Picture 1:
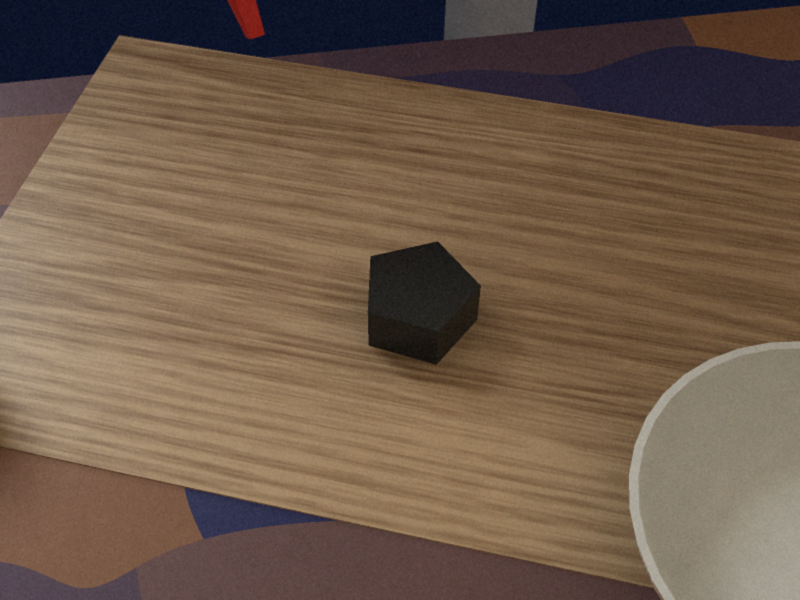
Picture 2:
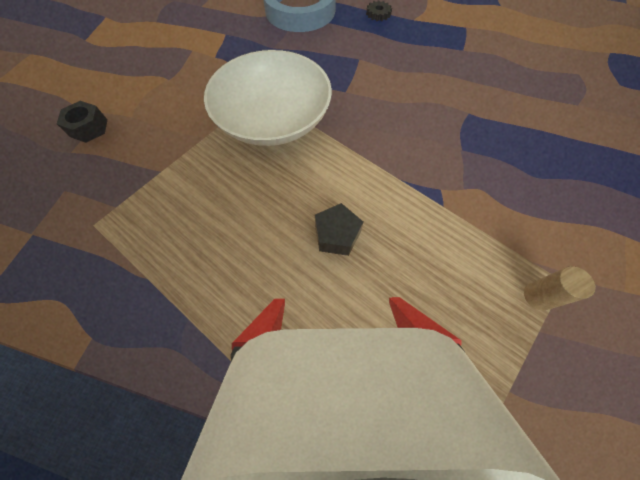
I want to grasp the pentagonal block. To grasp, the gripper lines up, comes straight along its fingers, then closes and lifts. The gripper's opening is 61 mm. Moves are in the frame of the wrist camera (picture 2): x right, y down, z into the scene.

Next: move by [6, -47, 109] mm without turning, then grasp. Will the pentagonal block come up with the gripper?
Yes.

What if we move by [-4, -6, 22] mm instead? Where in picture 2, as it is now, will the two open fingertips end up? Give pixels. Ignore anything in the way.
[282, 285] and [375, 283]

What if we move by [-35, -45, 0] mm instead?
[224, 225] and [328, 223]

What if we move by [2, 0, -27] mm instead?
[283, 312] and [406, 310]

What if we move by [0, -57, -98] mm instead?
[240, 158] and [476, 155]
